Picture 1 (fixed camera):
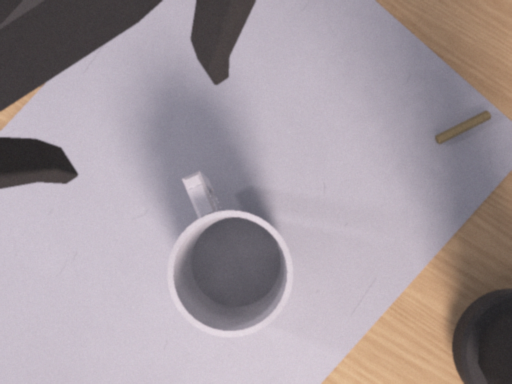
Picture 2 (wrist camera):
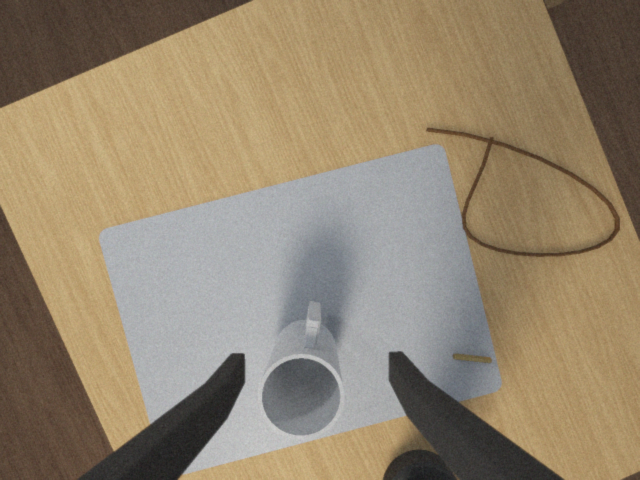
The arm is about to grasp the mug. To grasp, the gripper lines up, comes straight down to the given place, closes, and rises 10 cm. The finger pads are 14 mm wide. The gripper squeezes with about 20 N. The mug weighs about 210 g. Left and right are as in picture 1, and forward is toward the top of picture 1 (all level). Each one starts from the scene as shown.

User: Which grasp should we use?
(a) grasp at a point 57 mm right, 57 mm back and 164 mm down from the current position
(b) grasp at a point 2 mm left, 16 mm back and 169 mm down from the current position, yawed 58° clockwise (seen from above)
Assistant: (a)
